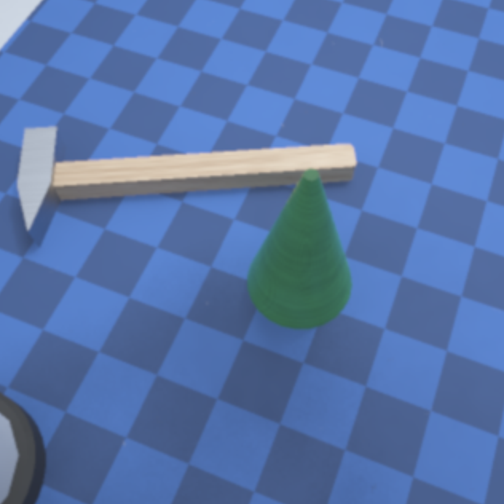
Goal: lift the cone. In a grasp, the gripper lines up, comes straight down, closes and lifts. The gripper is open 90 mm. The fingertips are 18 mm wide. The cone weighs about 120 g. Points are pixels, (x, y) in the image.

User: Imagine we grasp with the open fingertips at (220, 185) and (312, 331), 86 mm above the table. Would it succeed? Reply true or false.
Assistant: false
